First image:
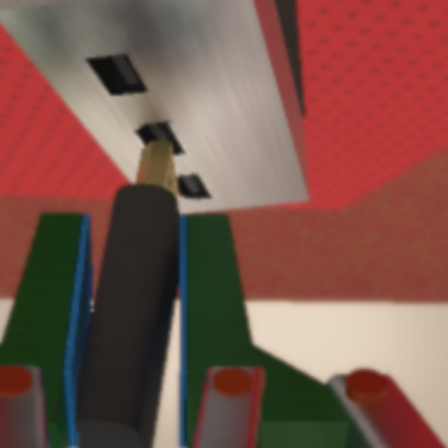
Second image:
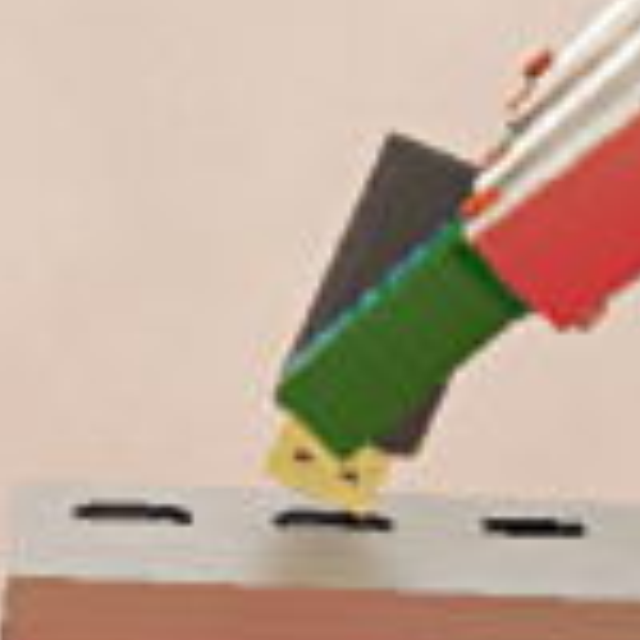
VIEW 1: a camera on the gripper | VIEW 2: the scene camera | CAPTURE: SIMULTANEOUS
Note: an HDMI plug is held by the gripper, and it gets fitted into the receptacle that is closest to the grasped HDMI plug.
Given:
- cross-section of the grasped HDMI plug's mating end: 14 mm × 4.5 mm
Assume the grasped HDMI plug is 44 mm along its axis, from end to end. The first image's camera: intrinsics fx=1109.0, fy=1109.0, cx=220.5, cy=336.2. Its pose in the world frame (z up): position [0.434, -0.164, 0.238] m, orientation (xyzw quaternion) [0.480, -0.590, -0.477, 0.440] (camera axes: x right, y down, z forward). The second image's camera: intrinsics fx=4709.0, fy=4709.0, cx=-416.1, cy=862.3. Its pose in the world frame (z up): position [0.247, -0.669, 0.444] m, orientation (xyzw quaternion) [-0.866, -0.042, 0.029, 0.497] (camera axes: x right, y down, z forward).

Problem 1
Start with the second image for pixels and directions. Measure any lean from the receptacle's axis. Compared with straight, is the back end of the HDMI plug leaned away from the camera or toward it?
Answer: Away from the camera

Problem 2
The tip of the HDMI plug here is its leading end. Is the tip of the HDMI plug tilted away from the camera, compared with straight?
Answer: No

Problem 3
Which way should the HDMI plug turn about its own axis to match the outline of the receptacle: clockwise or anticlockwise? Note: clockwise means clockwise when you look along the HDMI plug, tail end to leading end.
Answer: anticlockwise

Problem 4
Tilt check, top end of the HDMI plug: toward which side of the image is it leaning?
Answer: Right

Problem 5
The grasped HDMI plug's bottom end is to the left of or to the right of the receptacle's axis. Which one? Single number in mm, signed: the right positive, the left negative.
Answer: -2.7

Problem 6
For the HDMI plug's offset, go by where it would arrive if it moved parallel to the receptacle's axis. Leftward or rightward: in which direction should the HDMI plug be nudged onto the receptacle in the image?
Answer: Rightward

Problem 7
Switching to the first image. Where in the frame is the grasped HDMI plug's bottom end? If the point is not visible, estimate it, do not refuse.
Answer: (160, 169)

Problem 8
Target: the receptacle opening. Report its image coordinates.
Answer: (159, 140)

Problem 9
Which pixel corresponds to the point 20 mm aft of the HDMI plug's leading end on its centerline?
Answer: (139, 287)

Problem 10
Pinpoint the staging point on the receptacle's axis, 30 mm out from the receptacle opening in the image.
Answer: (171, 345)

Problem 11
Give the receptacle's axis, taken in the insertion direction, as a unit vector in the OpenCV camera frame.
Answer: [-0.06, -0.99, 0.16]

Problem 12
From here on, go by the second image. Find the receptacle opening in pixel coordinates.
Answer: (332, 520)

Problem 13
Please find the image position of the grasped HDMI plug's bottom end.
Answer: (313, 491)

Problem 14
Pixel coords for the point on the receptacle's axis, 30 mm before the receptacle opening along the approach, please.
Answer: (350, 297)

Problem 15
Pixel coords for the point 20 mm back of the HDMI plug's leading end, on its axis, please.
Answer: (379, 347)

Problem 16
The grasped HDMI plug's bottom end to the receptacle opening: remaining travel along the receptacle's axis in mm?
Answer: 3.5 mm

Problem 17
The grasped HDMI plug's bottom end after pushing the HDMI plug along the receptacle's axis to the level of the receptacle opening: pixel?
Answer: (311, 517)

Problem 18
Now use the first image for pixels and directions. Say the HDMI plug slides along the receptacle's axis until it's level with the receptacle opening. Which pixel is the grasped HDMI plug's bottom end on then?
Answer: (159, 146)

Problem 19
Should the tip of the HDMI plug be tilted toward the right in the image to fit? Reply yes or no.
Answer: no

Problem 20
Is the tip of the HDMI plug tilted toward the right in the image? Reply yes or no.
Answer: yes
